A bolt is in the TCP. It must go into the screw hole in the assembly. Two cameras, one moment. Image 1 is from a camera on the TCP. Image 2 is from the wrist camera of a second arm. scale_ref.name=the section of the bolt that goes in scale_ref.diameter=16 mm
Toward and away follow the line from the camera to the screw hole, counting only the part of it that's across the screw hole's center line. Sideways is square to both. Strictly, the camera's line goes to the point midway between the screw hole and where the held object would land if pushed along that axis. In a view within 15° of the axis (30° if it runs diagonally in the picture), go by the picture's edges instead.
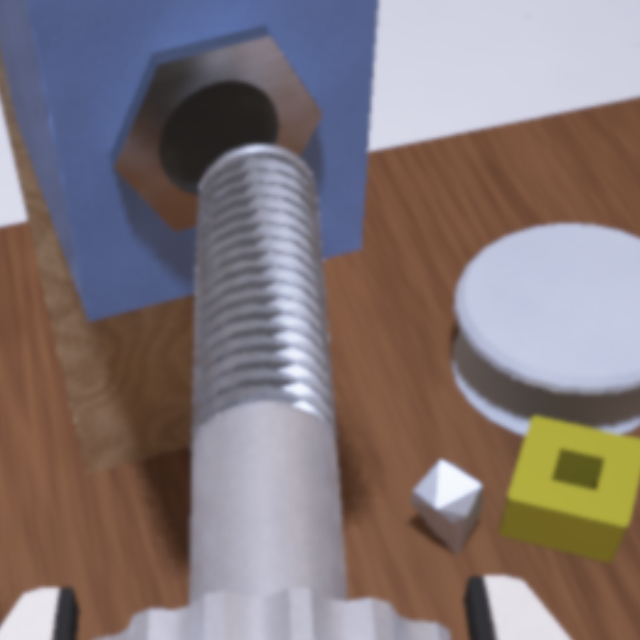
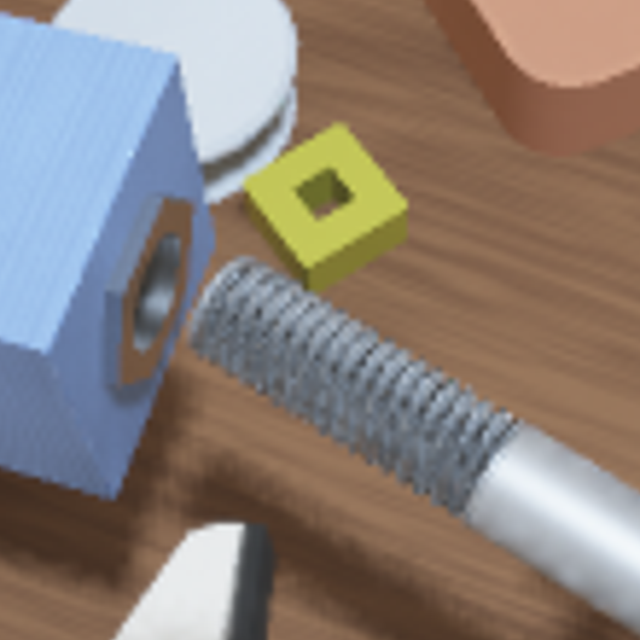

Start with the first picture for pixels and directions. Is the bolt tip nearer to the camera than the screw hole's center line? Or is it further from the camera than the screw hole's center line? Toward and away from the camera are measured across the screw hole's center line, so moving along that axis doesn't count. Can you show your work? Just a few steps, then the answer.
The first picture: tip at (257, 195), screw hole at (219, 140)
The second picture: tip at (220, 302), screw hole at (157, 291)
Let g be the gap along the axis, d the offset away from the first picture's camera, and s the offset to the right in the first picture
s ≈ 1.0 mm
In the first picture it looks 8.3 mm out along the axis: 0.61 g + 0.8 d = 8.3
In the second picture it looks 8.7 mm out along the axis: 0.96 g + 0.28 d + 0.01 s = 8.7
Solving: g = 7.7 mm, d = 4.5 mm
=> further

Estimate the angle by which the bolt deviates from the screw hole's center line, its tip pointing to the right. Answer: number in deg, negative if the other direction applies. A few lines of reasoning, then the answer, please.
Tip at (257, 195)
50 mm back along its center line: (265, 489)
If it were straight, that would be at (406, 472)
The difference has a component of 130.7 px to the left
At about 9.59 px/mm, that's 130.7 / 9.59 = 13.6 mm
Its tail end leans asin(13.6 / 50) = 16° that way, so its tip points to the right
=> 16
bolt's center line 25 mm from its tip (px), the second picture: (371, 396)
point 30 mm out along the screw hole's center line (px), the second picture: (370, 349)
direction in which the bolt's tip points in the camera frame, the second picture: [-0.83, -0.53, 0.18]
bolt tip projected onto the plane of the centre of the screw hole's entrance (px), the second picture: (167, 288)
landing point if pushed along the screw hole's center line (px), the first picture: (238, 161)

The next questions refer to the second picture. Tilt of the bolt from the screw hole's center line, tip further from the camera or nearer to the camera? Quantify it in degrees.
8° further

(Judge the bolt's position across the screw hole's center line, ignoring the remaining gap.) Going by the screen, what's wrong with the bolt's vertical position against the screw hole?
It's high
